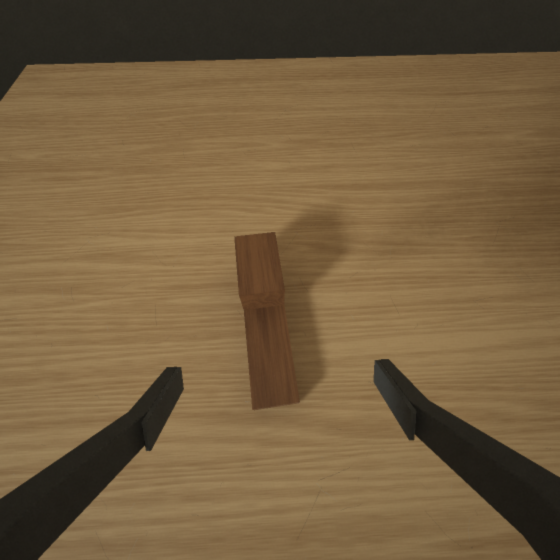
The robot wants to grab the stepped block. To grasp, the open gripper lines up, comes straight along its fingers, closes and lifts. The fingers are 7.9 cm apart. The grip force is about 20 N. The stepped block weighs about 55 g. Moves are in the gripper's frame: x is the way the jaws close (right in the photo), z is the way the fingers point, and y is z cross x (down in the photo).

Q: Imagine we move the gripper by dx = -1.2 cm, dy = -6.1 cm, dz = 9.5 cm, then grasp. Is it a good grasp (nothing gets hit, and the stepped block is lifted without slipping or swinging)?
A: No.

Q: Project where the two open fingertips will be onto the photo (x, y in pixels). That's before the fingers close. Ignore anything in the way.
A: [200, 223] and [312, 220]

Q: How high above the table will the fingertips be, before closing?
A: 5.4 cm
